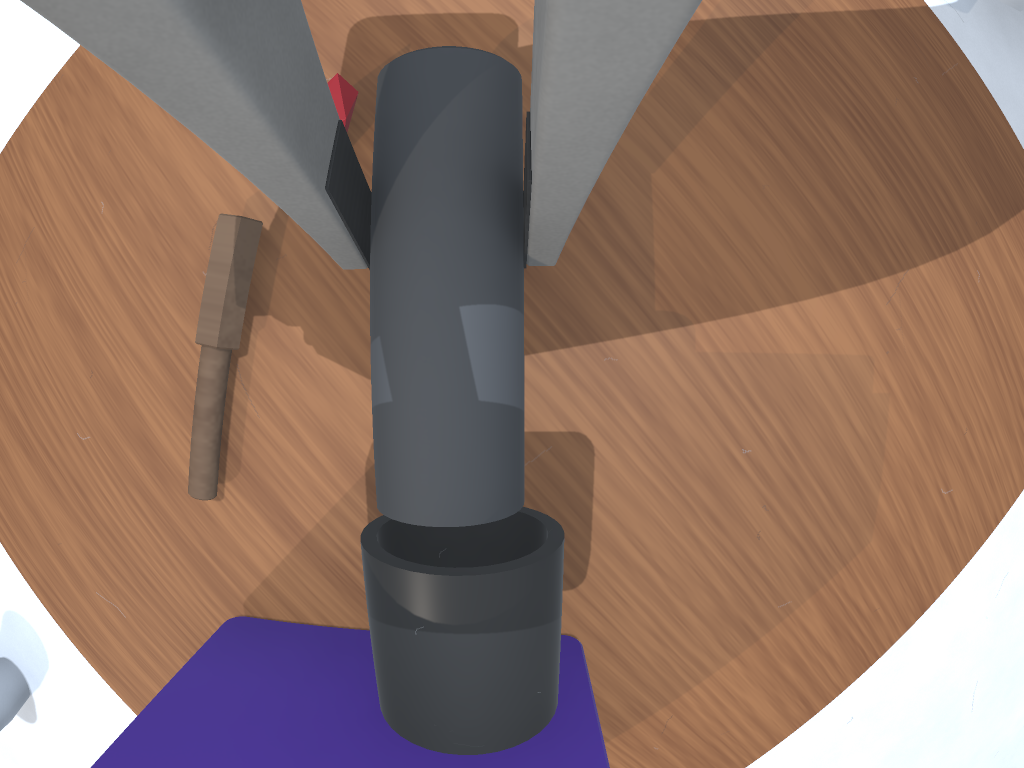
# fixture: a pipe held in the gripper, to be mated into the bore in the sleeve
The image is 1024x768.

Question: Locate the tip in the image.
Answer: (450, 501)
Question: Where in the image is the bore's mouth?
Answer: (462, 531)
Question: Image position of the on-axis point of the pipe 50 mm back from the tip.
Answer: (446, 267)
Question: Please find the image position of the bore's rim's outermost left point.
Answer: (377, 532)
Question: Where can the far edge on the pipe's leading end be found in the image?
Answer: (450, 481)
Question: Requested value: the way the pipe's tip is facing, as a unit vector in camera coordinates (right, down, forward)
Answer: [0.00, 1.00, 0.09]
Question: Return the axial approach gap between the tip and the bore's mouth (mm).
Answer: 7.1 mm
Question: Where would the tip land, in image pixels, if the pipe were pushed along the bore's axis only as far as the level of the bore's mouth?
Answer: (451, 531)
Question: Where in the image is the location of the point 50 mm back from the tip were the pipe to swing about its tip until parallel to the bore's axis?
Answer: (447, 267)
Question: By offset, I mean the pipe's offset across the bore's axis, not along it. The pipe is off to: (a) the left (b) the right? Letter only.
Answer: a
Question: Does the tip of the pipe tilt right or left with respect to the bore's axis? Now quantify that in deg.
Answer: 0 deg
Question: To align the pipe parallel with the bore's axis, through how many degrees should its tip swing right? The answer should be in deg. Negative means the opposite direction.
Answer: 0
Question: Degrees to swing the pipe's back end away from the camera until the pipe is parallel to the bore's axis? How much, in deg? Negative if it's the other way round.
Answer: 0
